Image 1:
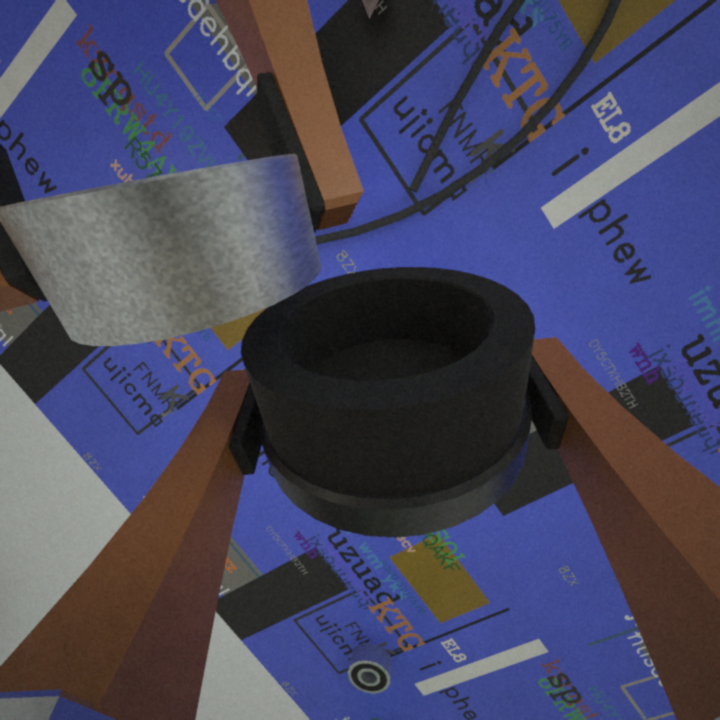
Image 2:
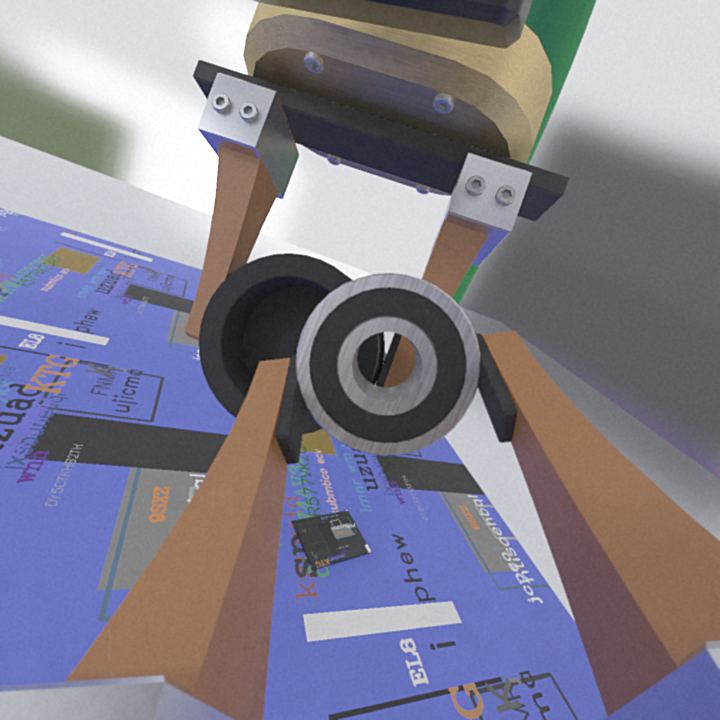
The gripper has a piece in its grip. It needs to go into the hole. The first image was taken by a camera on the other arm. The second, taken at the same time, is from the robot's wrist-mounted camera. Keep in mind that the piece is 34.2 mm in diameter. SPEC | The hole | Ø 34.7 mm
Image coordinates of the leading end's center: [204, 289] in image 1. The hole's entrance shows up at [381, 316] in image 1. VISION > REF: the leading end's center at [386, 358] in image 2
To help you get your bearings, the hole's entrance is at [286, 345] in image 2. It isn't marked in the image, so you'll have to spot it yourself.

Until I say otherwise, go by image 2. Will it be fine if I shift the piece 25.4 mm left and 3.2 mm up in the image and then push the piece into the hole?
Not yet. Swing the piece's rear end 4° up in the image, pivoting on its leading end. Then make that move, and slide it straight in.

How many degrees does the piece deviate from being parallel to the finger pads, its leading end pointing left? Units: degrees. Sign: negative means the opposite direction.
0
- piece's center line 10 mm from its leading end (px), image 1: [176, 216]
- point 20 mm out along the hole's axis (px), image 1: [369, 186]
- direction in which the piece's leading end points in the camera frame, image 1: [0.16, 0.86, 0.48]
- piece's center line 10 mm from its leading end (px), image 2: [386, 364]
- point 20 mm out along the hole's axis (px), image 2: [259, 343]
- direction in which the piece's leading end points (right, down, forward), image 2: [0.06, -0.10, 0.99]
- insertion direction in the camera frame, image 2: [0.08, -0.03, 1.00]
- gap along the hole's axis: 10.1 mm
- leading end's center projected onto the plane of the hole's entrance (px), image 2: [386, 357]
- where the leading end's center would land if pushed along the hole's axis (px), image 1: [226, 349]
